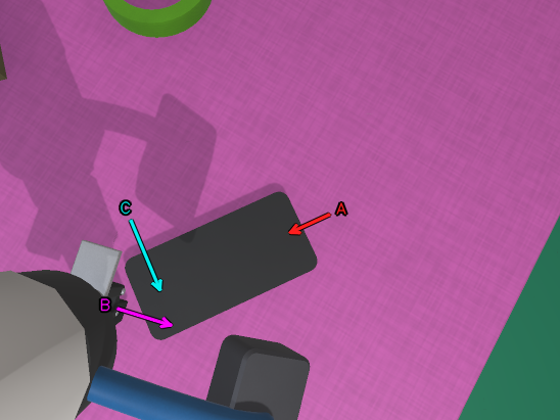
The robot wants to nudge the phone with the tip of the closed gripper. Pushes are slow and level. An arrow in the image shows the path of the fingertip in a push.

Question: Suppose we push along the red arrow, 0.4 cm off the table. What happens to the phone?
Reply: It slides along with almost no turn.
